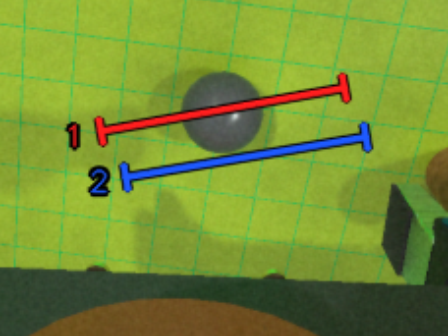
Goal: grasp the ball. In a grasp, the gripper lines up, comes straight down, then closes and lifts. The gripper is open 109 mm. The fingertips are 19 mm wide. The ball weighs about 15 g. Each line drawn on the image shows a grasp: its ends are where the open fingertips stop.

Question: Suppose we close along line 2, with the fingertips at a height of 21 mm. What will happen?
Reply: It slips out as the fingers close.
